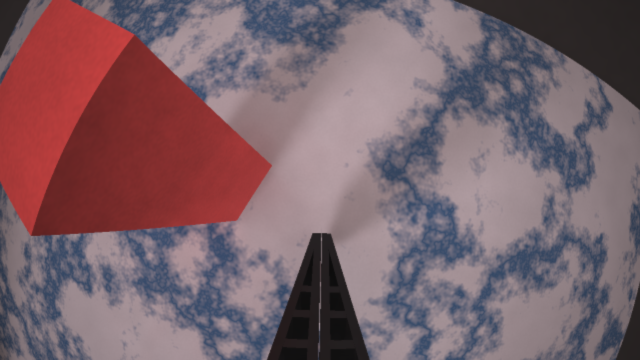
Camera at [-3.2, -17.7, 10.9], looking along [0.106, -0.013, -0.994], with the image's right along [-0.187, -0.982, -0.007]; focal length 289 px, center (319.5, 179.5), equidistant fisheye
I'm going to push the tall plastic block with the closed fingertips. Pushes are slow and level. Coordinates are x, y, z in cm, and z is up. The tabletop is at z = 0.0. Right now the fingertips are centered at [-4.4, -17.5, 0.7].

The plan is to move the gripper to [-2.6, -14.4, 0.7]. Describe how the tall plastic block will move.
It slides, and turns clockwise by about 20° (seen from above).
